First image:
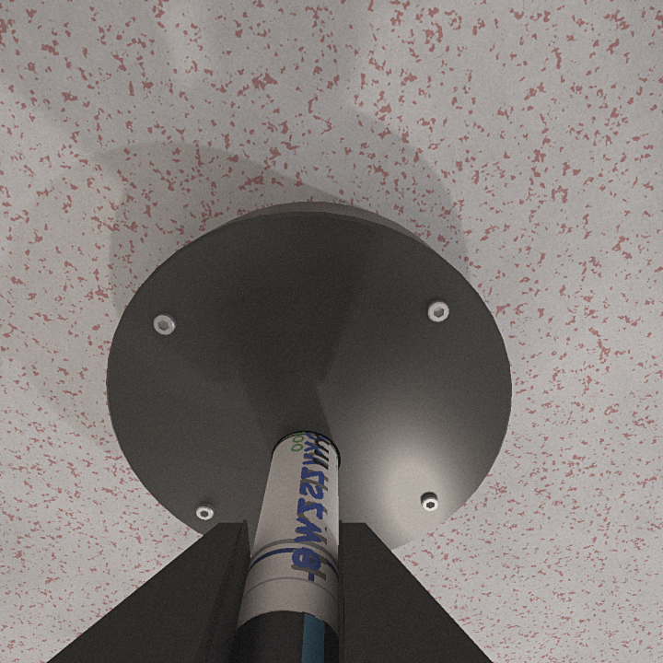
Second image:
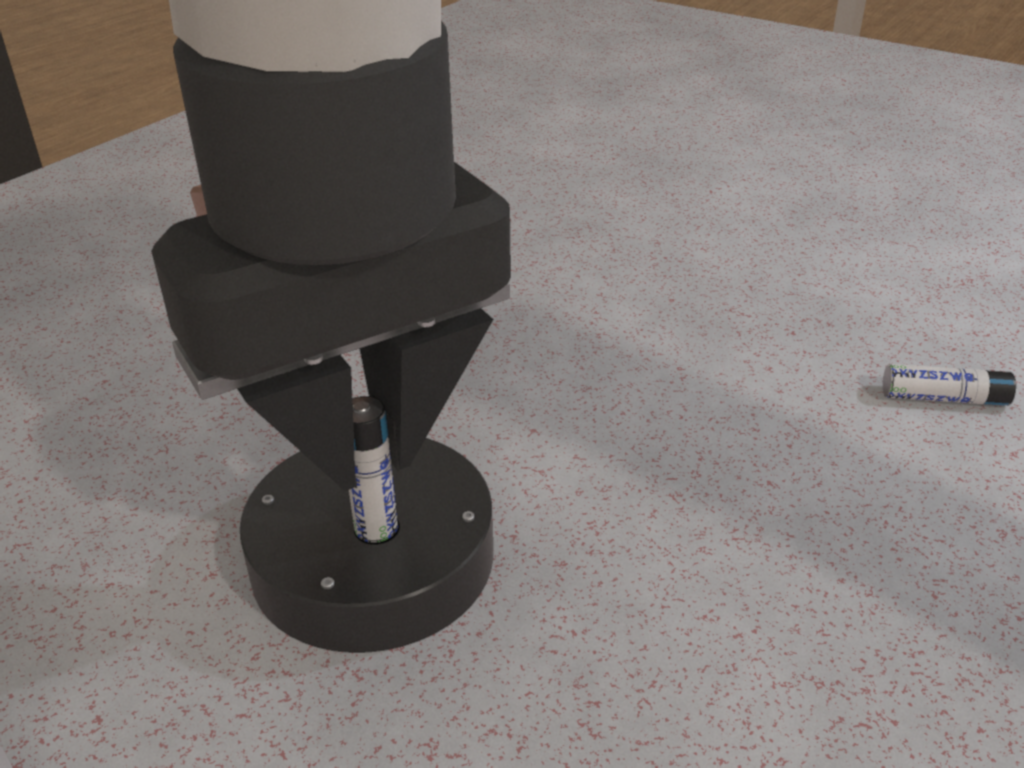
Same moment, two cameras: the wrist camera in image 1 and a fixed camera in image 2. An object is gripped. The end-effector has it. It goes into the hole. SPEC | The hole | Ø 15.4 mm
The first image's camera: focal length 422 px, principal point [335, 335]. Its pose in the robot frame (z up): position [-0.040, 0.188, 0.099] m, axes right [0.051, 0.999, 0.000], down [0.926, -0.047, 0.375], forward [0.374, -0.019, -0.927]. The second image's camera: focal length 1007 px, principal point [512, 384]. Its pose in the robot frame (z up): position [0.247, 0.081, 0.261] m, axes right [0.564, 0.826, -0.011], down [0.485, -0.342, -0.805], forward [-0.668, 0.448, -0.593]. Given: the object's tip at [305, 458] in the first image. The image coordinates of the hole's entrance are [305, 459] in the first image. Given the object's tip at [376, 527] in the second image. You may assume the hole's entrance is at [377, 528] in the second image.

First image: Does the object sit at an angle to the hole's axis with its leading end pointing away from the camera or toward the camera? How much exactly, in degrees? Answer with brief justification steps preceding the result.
If it were straight, the object would be seen about 38° from end-on
It's seen about 38° from end-on
Its rear end leans 38 - 38 = 0°
=> 0°
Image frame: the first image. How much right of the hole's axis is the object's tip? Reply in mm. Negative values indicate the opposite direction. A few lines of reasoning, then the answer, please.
Leading end at [305, 458], hole at [305, 459]
Gap along the axis ≈ 0.2 mm
Pushed straight in, it lands at [305, 458]
Its miss has a component of 0.6 px left
Scale that way ≈ 4.52 px/mm
Offset = 0.6 / 4.52 = 0.1 mm
=> -0.1
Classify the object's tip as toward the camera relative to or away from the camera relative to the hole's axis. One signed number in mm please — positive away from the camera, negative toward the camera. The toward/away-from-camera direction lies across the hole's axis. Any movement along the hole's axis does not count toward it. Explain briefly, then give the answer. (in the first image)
The first image: leading end at [305, 458], hole at [305, 459]
The second image: leading end at [376, 527], hole at [377, 528]
Let g be the gap along the axis, d the offset away from the first image's camera, and s the offset to the right in the first image
s ≈ -0.1 mm
In the first image it looks -0.2 mm out along the axis: 0.62 g + 0.78 d = -0.2
In the second image it looks 0.4 mm out along the axis: 0.72 g - 0.67 d + 0.17 s = 0.4
Solving: g = 0.2 mm, d = -0.4 mm
=> -0.4
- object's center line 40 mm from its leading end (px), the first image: [285, 652]
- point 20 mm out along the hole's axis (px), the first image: [298, 532]
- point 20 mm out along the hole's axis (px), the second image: [371, 483]
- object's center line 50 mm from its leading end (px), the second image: [361, 409]
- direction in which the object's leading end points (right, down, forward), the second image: [0.01, 0.80, 0.59]
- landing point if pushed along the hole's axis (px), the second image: [376, 527]
